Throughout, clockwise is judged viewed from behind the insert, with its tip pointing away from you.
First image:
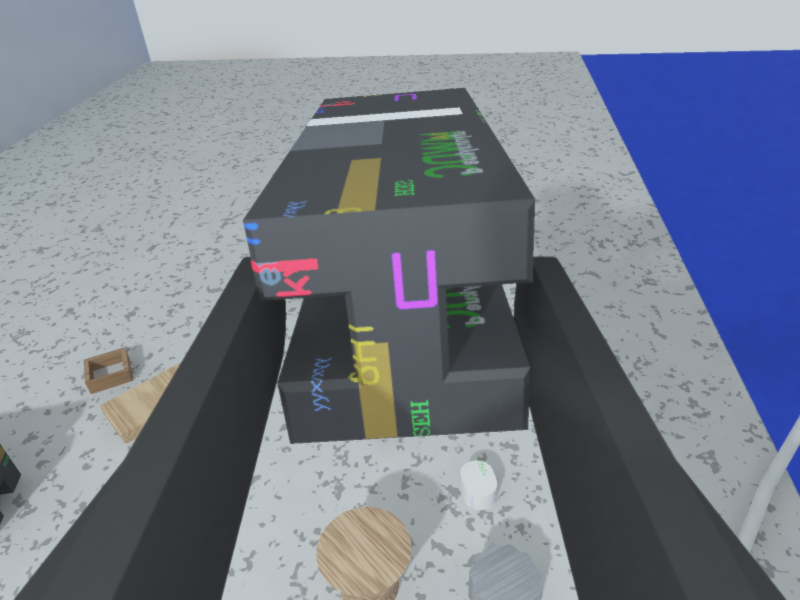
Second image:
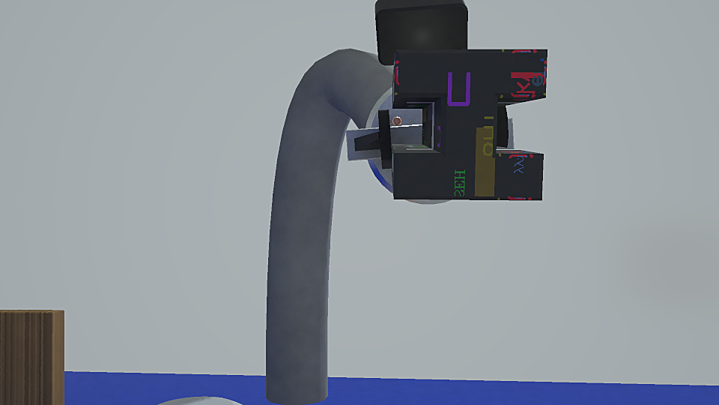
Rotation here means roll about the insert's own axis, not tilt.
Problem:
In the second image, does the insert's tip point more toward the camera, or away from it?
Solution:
toward
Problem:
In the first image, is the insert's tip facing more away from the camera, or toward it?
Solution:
away
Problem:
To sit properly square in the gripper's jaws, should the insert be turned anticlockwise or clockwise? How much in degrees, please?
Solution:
clockwise, 4 degrees
